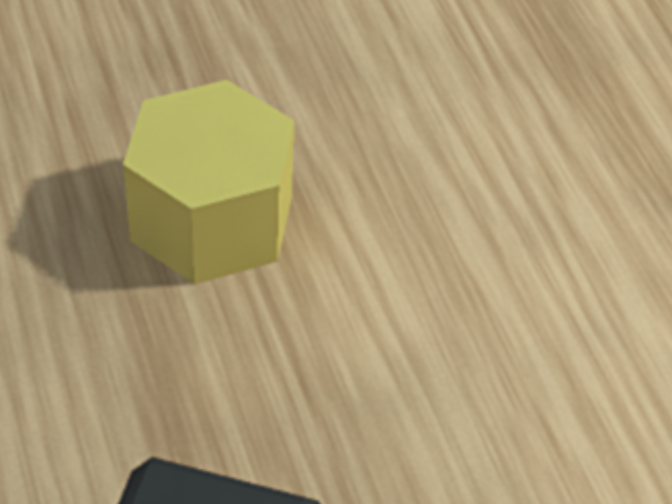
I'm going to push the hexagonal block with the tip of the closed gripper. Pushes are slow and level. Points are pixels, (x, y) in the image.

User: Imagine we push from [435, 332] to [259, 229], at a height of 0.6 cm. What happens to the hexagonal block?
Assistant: It slides along with almost no turn.
